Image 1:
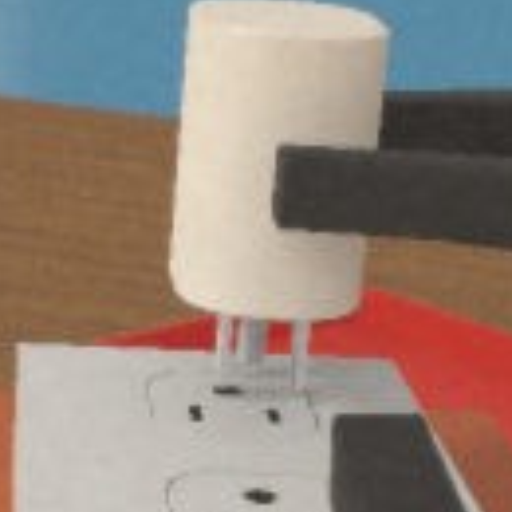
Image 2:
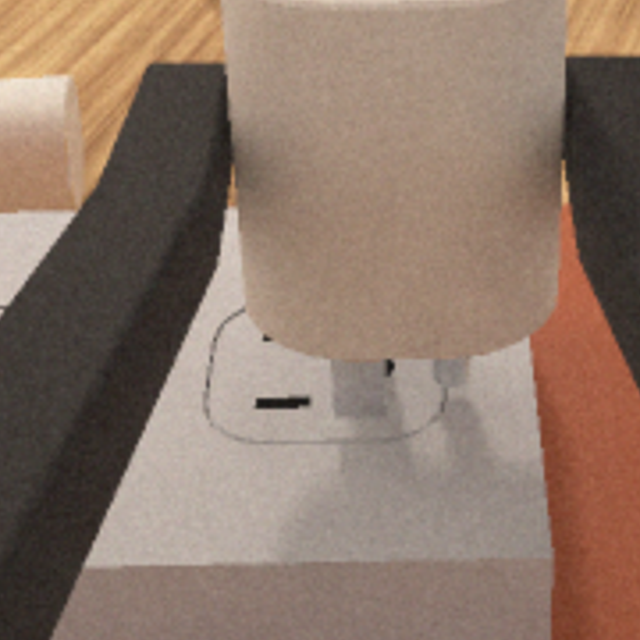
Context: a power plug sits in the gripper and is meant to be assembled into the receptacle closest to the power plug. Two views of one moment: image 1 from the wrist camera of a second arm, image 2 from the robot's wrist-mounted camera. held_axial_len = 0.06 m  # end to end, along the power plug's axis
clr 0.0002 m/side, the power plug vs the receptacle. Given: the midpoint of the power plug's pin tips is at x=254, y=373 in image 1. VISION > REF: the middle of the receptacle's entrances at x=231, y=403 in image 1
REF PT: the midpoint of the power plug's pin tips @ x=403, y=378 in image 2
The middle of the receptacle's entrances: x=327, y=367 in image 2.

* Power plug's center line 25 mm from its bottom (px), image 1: x=267, y=230
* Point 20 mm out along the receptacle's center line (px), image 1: x=242, y=287
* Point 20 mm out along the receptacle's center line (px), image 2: x=320, y=237
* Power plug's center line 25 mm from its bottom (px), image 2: x=399, y=210
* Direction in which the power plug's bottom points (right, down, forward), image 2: [0.01, 0.88, 0.47]
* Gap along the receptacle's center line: 2.0 mm
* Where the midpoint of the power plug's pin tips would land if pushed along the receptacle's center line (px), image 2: x=403, y=391
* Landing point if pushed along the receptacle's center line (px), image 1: x=253, y=384
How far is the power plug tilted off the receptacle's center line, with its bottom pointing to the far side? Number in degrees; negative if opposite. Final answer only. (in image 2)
0
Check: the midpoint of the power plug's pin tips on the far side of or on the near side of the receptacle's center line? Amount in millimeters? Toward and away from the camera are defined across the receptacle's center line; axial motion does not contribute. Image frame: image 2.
5.2 mm to the near side
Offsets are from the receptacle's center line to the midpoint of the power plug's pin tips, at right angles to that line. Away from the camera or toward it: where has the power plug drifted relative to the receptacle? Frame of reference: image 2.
Toward it
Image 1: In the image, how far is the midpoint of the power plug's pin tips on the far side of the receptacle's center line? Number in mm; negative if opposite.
10.2
